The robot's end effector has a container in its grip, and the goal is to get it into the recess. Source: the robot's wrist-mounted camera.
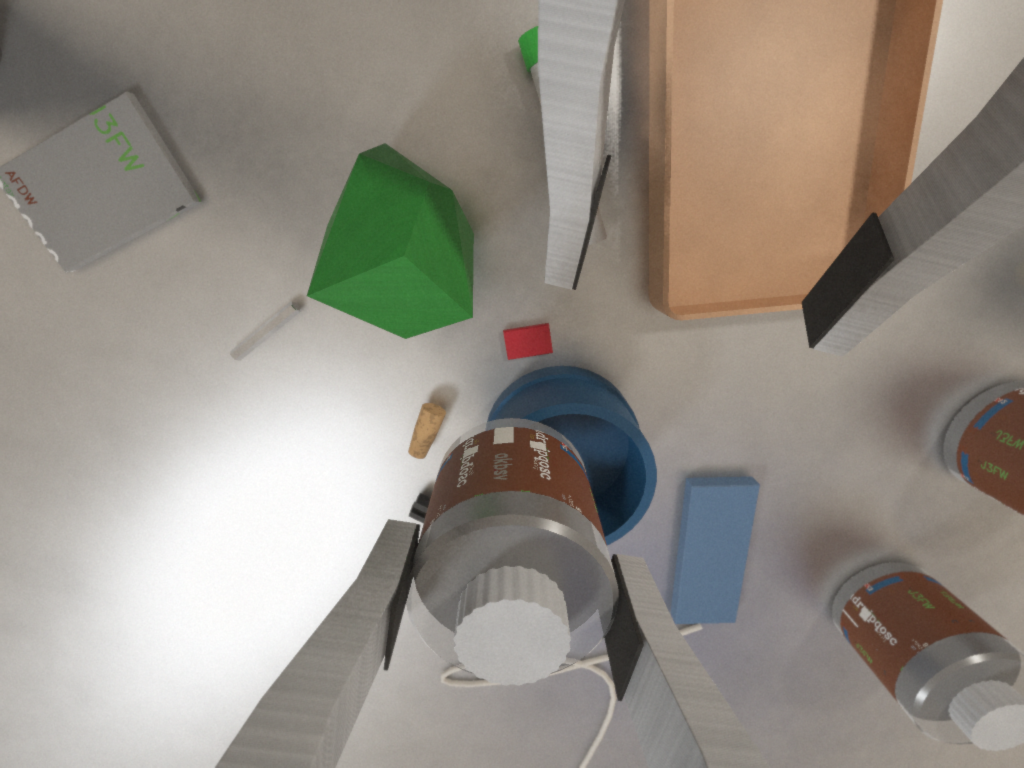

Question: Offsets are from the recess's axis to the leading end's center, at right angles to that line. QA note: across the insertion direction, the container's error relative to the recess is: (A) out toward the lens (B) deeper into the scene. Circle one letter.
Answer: A

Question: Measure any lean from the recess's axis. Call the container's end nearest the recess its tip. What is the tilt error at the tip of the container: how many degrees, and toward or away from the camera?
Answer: 2° toward the camera

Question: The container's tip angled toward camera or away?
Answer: toward

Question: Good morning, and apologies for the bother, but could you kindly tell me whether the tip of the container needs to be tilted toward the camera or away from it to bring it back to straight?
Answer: Away

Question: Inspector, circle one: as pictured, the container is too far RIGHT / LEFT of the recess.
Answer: Left

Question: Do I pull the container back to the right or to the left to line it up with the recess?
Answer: right
